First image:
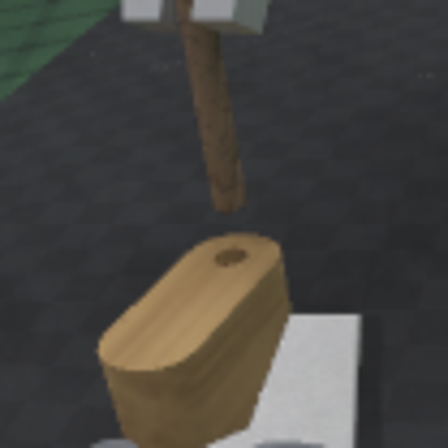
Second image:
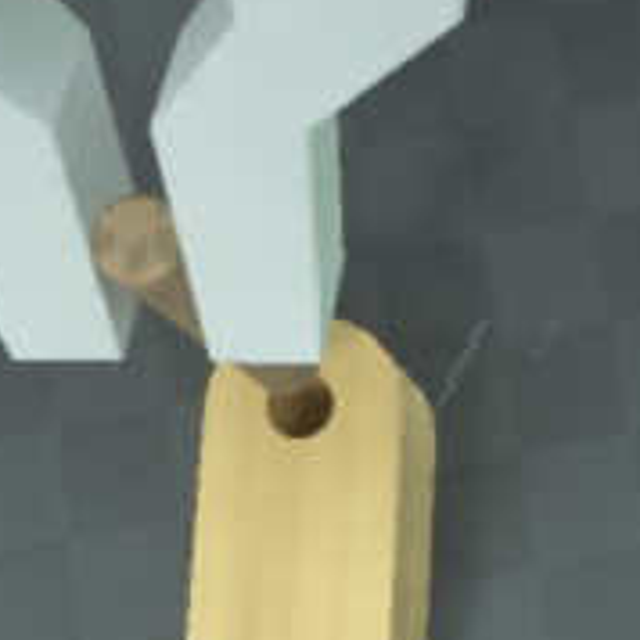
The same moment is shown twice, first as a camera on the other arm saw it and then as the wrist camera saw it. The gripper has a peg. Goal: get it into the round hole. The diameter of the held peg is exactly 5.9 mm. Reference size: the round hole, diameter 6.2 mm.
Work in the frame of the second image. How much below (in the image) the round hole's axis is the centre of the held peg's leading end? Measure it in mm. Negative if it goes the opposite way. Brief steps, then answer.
Tip at (286, 361), round hole at (300, 405)
Gap along the axis ≈ 9.1 mm
Pushed straight in, it lands at (308, 379)
Its miss has a component of 25.8 px toward the top of the picture
Scale that way ≈ 11.05 px/mm
Offset = 25.8 / 11.05 = 2.3 mm
Answer: -2.3

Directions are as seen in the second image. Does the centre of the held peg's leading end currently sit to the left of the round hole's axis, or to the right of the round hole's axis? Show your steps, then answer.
Tip at (286, 361), round hole at (300, 405)
Gap along the axis ≈ 9.1 mm
Pushed straight in, it lands at (308, 379)
Its miss has a component of 7.2 px to the right
Scale that way ≈ 11.08 px/mm
Offset = 7.2 / 11.08 = 0.6 mm
Answer: right
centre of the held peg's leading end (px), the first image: (231, 205)
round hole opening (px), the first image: (230, 257)
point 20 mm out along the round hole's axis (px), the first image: (210, 154)
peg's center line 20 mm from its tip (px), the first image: (211, 99)
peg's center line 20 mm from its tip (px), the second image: (230, 314)
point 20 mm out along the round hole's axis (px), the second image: (248, 366)
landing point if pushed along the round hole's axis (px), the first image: (239, 251)
